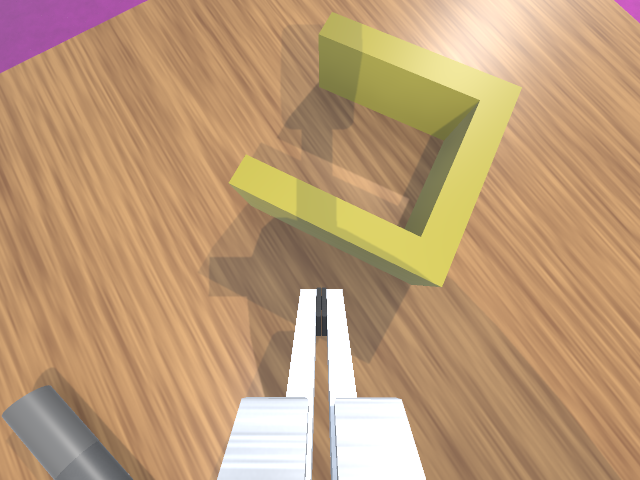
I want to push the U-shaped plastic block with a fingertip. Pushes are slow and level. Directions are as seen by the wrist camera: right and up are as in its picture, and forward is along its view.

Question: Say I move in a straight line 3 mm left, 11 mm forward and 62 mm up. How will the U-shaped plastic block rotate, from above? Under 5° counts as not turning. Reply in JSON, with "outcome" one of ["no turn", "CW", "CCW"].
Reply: {"outcome": "CW"}

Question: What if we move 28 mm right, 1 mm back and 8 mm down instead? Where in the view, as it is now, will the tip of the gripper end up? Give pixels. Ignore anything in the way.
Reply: [378, 313]

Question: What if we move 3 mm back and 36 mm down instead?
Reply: [321, 371]

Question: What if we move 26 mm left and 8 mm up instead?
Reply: [270, 281]

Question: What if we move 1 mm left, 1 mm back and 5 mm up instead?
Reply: [319, 288]

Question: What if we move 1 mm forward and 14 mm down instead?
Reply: [321, 322]
